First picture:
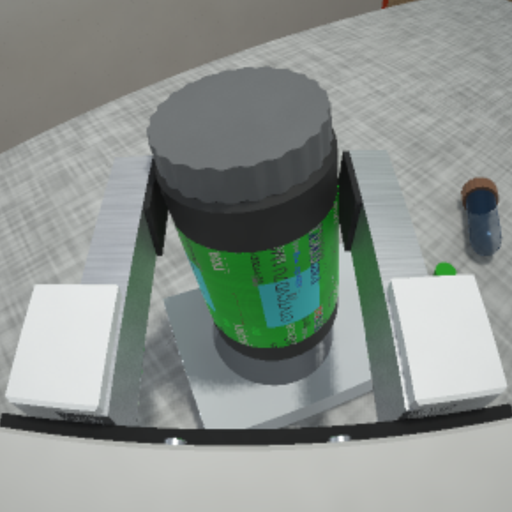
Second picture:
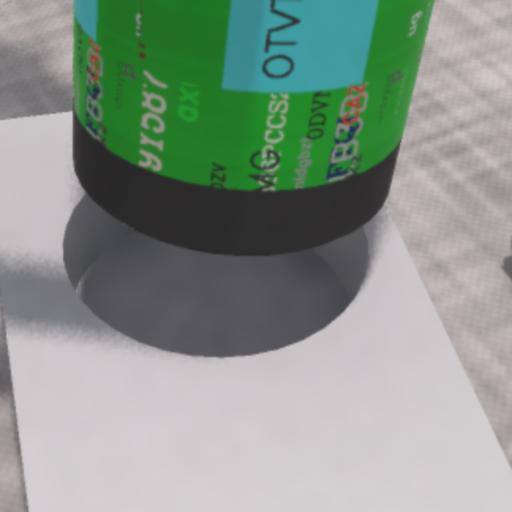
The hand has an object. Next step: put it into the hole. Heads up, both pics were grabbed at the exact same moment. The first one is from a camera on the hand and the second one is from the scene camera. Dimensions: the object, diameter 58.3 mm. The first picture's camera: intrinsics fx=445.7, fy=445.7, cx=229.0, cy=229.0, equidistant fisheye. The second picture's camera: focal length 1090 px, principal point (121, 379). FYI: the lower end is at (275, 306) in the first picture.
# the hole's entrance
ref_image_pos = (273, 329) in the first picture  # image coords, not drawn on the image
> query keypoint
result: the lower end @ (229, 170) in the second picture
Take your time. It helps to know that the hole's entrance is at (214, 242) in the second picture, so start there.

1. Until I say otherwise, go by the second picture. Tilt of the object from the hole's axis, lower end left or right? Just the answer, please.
Left

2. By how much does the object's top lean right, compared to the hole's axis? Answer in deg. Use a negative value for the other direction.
3

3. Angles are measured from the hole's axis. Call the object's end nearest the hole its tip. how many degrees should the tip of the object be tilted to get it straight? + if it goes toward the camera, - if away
-9°

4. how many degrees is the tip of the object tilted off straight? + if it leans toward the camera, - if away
+9°

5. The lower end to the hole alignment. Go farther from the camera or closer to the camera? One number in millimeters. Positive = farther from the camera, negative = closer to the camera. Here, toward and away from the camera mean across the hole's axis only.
0.2

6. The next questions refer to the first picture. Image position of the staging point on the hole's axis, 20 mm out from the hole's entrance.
(275, 308)

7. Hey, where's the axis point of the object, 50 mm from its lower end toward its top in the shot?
(261, 235)

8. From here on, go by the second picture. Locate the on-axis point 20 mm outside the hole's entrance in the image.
(218, 162)

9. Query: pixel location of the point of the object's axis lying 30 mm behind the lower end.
(248, 13)

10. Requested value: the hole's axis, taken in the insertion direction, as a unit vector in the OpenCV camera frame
[0.03, 0.64, 0.77]

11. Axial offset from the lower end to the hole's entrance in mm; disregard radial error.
18.6 mm

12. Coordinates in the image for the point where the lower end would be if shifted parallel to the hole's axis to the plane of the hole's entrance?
(225, 243)

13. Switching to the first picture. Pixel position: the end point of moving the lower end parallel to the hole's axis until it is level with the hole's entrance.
(273, 325)

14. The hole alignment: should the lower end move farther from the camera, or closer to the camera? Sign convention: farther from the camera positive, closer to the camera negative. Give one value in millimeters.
-2.2
